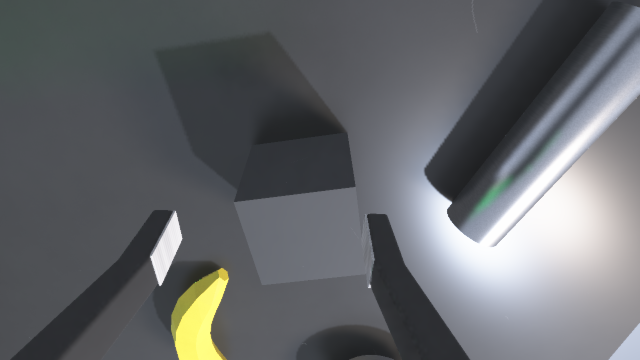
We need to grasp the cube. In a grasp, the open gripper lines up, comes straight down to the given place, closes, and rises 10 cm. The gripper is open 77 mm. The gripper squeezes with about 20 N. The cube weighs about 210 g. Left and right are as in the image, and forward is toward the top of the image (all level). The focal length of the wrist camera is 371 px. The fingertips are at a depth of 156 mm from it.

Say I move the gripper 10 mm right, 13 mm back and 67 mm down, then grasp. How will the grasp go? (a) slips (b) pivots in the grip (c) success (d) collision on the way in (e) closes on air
c
